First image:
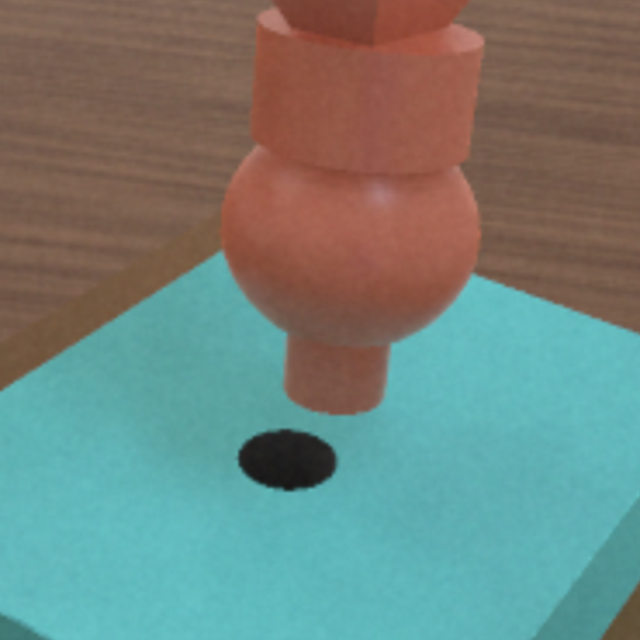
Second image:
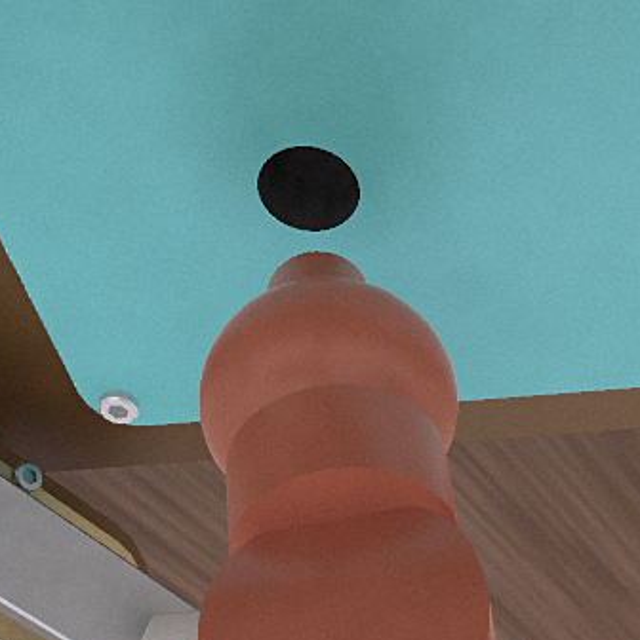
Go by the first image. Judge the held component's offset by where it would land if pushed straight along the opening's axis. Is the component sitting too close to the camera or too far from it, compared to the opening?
Too close
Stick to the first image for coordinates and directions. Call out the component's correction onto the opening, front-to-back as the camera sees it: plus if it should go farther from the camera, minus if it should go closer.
+2 mm
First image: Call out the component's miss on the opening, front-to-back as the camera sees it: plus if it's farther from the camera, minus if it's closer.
-2 mm
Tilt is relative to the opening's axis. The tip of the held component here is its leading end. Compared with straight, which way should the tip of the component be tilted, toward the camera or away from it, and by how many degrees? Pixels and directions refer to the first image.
Away from the camera, 9°
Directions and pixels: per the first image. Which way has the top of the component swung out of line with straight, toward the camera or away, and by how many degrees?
Away from the camera, 9°
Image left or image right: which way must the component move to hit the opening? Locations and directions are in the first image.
Image left
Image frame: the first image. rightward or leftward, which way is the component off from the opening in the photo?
rightward
